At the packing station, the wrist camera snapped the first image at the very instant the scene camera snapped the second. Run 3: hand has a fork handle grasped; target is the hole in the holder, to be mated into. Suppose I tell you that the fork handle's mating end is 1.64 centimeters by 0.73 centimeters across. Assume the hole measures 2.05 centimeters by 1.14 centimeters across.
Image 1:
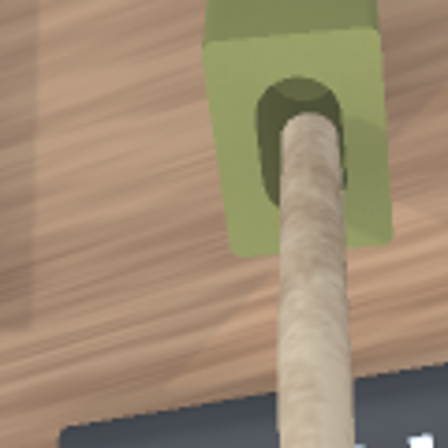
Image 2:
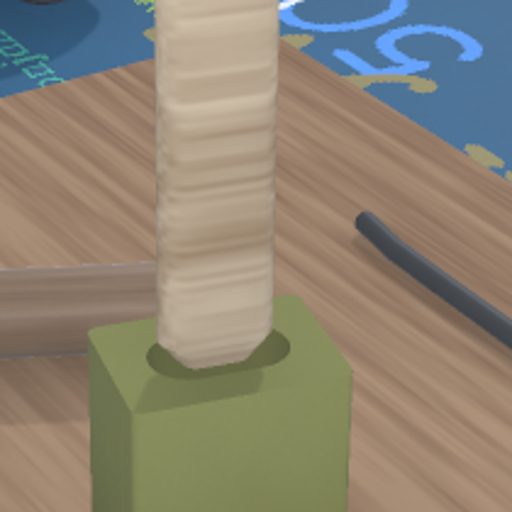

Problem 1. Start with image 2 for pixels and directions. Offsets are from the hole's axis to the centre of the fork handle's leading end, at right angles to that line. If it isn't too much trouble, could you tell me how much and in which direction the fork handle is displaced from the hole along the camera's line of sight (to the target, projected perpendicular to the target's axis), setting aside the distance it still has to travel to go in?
1.6 mm toward the camera

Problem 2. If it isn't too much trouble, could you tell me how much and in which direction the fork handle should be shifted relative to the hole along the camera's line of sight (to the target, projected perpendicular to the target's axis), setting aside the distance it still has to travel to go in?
1.6 mm away from the camera

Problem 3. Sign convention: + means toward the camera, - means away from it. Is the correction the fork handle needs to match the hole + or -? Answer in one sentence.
The correction is -.
